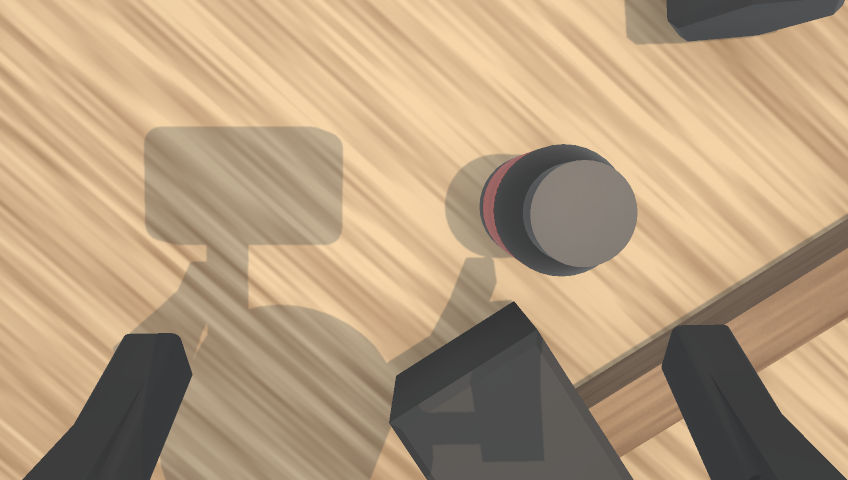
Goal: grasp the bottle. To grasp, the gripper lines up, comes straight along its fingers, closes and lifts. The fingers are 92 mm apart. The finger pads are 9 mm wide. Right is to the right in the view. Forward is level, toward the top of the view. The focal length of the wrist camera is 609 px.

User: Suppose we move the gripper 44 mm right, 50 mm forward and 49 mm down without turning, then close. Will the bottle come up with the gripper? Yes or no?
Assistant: No

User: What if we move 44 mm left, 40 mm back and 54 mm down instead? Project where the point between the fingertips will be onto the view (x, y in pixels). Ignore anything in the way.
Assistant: (273, 438)

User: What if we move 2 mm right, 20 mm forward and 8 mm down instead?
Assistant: (435, 243)

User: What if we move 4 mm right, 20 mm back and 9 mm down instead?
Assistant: (447, 434)

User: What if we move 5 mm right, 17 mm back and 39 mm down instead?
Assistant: (446, 374)
